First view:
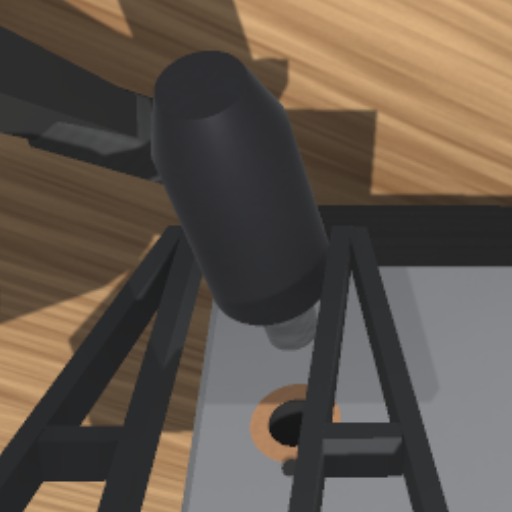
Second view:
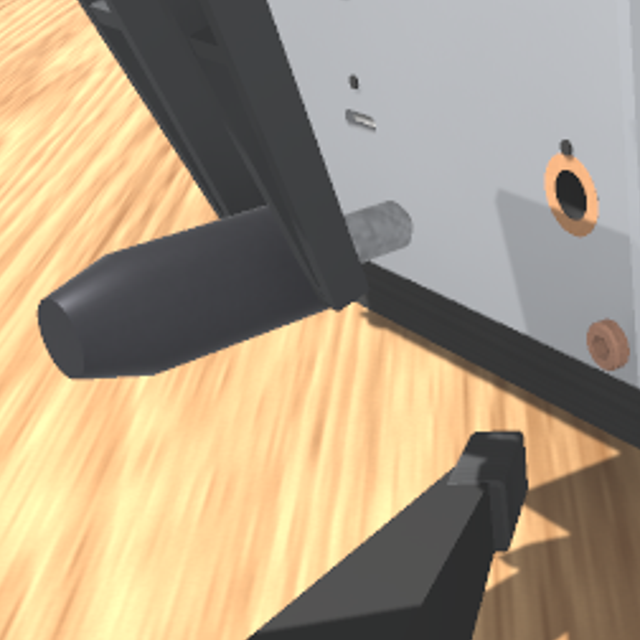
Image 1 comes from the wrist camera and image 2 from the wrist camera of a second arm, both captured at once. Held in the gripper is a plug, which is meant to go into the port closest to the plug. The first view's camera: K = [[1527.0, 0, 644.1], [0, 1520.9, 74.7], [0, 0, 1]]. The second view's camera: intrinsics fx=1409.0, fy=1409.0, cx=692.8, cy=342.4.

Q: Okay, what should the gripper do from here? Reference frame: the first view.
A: Tilt the plug's back end 7° right, pivoting on its leading end. Move the plug 1.3 mm left and 2.4 mm away from the camera. Then slide it straight in.
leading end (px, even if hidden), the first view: [295, 332]
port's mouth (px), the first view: [295, 422]
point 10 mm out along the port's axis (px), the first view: [289, 377]
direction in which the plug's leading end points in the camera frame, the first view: [0.03, 0.67, 0.75]
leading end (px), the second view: [401, 222]
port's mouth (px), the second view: [571, 195]
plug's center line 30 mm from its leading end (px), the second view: [156, 306]
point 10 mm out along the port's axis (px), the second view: [503, 215]
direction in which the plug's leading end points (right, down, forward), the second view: [0.65, -0.33, 0.69]
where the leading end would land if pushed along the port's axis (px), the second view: [561, 175]
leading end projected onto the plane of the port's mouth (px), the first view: [309, 438]
